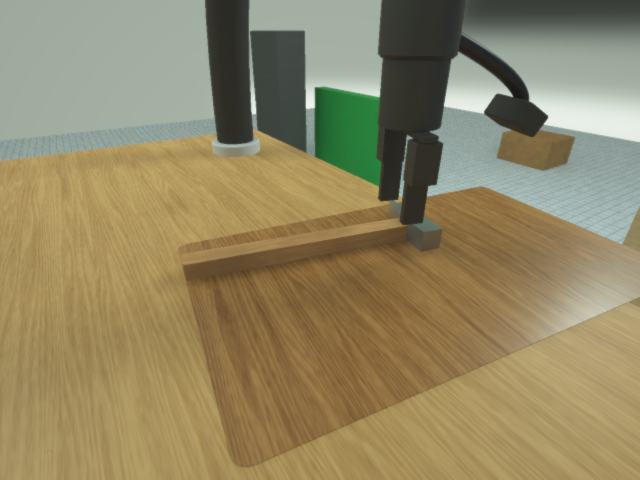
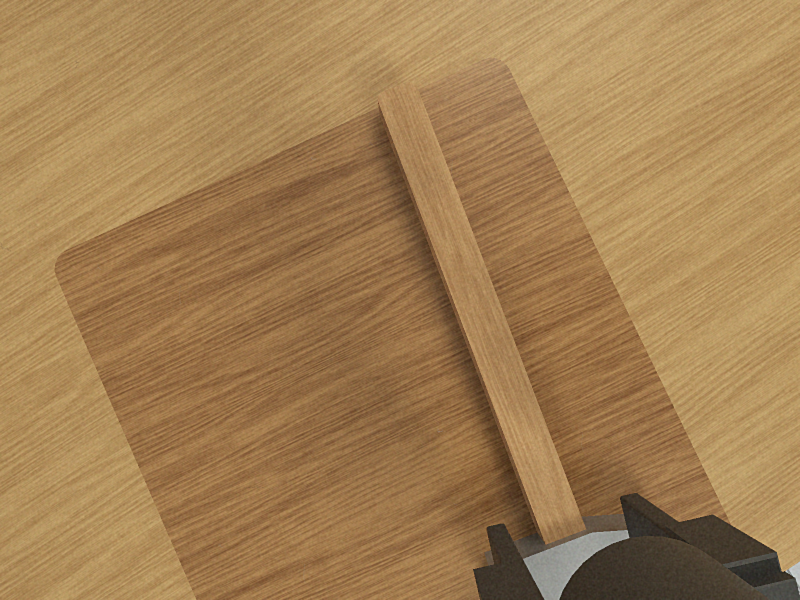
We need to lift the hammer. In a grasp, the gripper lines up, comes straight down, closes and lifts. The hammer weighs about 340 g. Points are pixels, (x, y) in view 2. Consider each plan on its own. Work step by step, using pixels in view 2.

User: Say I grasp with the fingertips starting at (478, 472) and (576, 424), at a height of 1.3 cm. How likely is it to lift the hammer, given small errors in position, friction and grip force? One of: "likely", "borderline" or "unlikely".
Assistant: Way in: clear.
The fingers overlap it by 0.4 cm from their tips.
Width at the pads: 2.1 cm
Once gripped, the pads press on it head-on.
Weight: about 340 g
Center of mass: (551, 520), 3.6 cm horizontally from the middle of where it's gripped
The pads can hold that.
Answer: likely

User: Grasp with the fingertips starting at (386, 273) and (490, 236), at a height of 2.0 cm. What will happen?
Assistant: Way in: clear.
Between the pads: nothing. They close 0.3 cm short of it.
Answer: The fingers miss it, and close on air.
